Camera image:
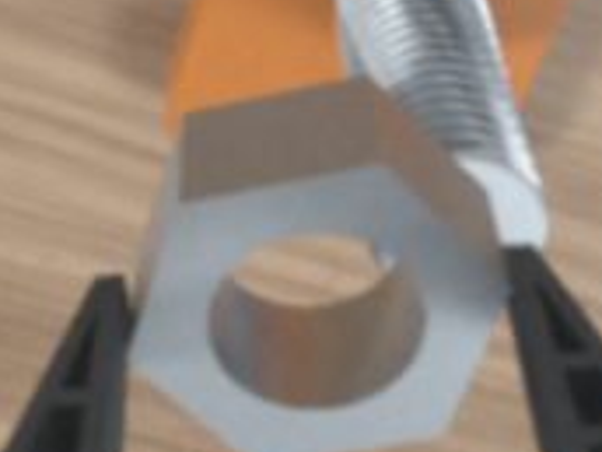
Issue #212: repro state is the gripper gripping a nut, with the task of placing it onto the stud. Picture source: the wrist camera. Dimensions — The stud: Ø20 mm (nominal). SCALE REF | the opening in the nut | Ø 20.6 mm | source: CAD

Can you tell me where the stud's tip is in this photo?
(457,233)

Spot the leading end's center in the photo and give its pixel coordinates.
(308,224)

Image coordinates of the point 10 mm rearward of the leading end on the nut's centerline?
(313,281)

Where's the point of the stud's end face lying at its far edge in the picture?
(465,300)

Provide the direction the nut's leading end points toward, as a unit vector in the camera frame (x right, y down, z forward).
[0.01, -0.52, 0.85]

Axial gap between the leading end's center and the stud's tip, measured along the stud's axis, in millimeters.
6.8 mm

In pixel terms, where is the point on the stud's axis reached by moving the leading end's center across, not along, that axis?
(465,269)

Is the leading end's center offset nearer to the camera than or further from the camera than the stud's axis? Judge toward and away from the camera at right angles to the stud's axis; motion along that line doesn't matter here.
Nearer

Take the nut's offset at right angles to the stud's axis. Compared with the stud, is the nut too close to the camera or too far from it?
Too close
